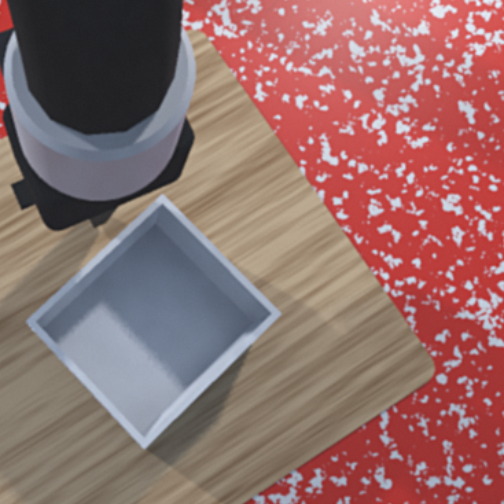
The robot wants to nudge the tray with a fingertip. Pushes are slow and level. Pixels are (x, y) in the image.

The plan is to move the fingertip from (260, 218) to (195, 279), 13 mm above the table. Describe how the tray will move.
It slides along with almost no turn.
